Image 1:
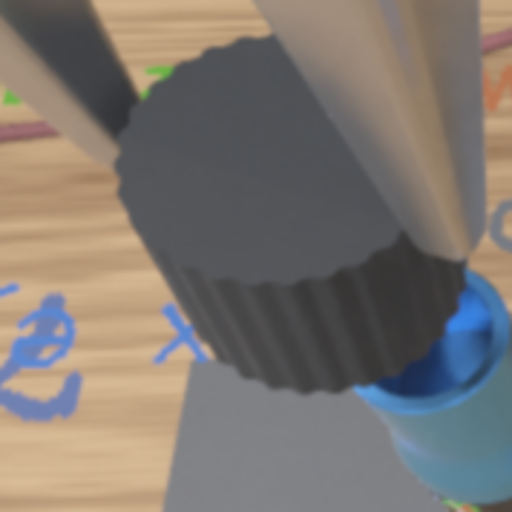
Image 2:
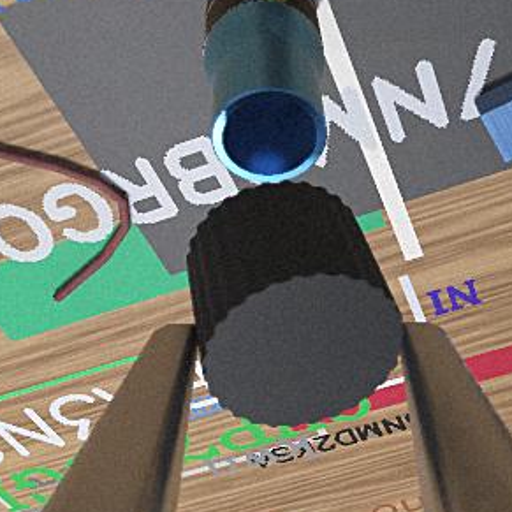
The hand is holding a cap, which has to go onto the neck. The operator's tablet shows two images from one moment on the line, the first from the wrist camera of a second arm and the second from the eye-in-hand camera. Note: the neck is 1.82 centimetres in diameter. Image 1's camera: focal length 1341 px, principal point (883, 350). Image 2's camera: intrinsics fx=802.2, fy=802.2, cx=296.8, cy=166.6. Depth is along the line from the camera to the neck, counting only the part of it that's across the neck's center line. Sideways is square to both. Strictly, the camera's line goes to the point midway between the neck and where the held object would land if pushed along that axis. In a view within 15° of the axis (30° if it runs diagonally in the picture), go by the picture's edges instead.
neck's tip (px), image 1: (424, 334)
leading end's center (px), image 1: (329, 275)
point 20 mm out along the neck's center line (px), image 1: (358, 244)
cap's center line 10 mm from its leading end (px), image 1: (307, 216)
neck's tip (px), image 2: (269, 138)
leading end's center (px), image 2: (275, 254)
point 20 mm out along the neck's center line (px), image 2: (275, 224)
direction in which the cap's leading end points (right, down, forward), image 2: [-0.21, -0.52, 0.83]
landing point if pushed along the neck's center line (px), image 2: (269, 160)
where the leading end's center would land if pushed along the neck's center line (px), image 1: (405, 369)
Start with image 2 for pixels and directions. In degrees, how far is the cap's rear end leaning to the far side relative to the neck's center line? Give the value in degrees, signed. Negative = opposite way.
-6
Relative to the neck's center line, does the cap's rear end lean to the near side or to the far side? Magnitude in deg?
near side, 6 deg
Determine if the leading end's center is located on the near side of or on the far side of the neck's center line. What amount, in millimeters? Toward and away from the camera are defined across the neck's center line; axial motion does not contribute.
far side, 4.2 mm
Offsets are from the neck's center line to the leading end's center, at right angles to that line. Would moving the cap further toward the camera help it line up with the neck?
Yes
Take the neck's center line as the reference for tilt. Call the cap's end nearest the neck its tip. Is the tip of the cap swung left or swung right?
It's swung left.
